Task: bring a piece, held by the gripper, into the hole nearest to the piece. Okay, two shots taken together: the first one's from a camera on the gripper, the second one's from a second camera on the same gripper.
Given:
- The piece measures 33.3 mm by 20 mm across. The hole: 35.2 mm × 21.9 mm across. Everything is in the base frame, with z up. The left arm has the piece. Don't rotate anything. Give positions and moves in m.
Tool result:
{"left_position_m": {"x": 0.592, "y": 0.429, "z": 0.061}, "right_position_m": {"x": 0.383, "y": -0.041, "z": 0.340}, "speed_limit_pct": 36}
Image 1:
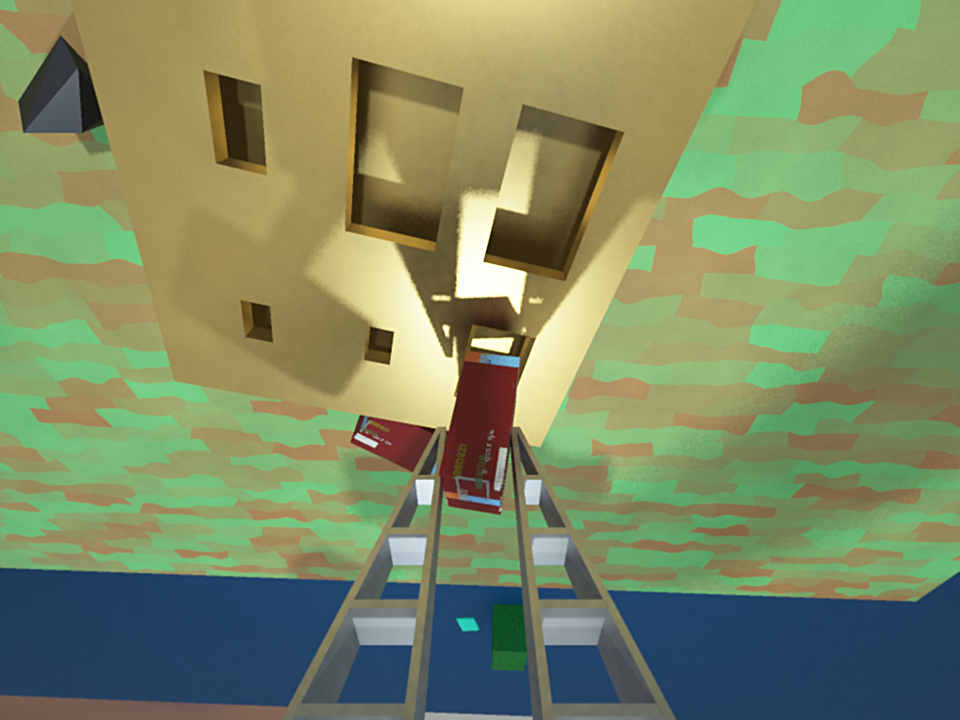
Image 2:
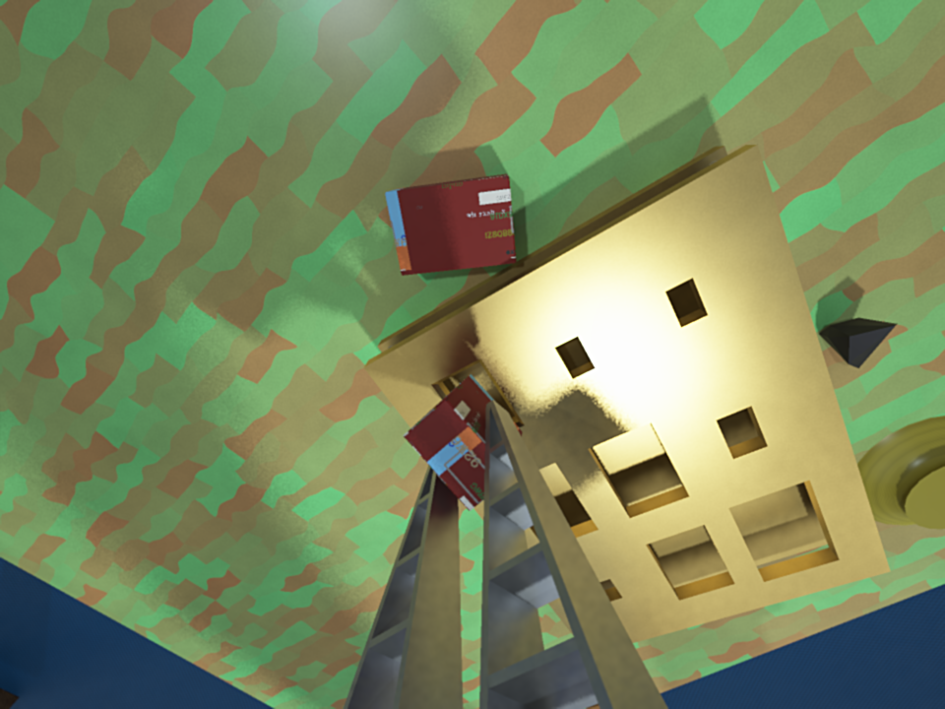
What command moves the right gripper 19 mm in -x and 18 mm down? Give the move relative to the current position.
{"x": -0.019, "y": 0.000, "z": -0.018}

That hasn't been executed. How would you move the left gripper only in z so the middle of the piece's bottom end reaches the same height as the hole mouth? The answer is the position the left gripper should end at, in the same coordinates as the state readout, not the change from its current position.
{"x": 0.592, "y": 0.429, "z": 0.054}

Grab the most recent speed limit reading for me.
36%
